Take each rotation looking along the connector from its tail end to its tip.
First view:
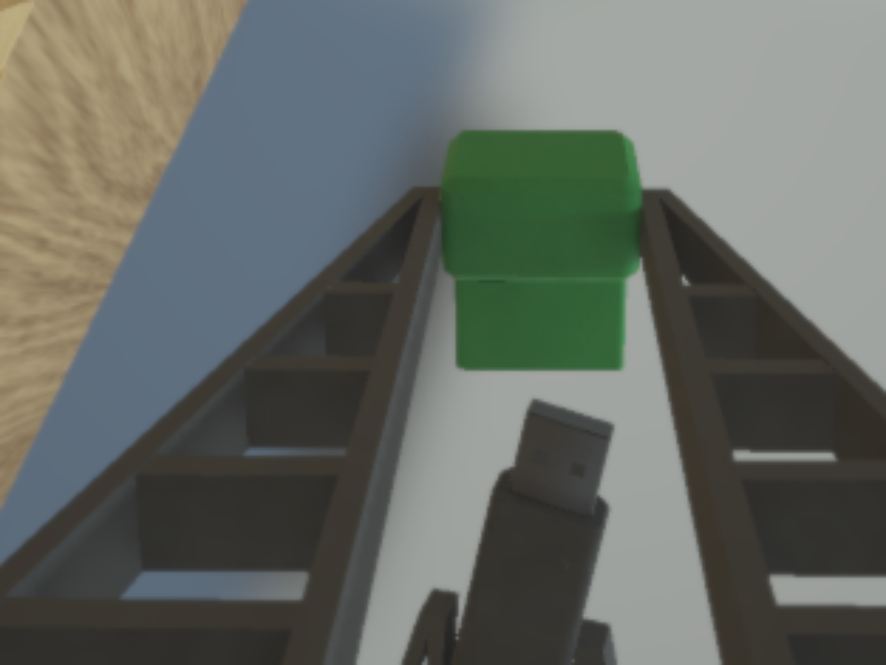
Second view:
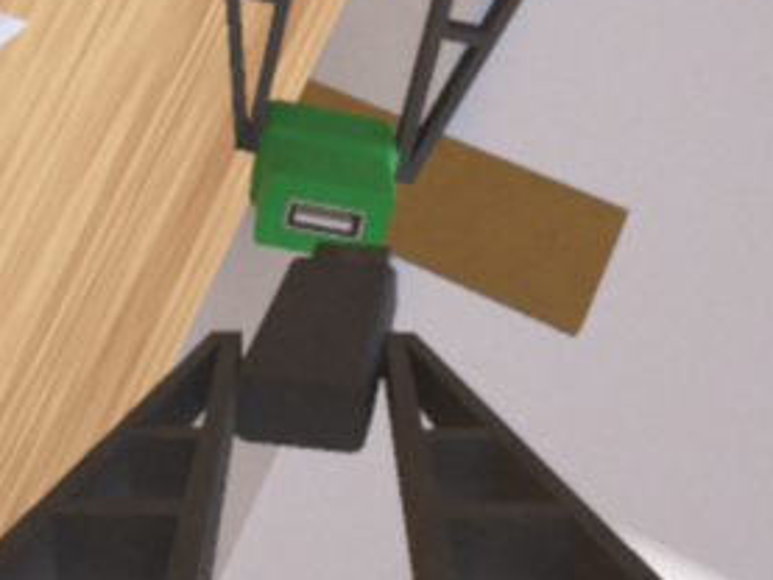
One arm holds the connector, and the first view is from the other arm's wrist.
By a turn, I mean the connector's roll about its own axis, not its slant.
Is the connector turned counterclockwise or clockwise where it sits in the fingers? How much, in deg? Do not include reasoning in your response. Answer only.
1 deg clockwise
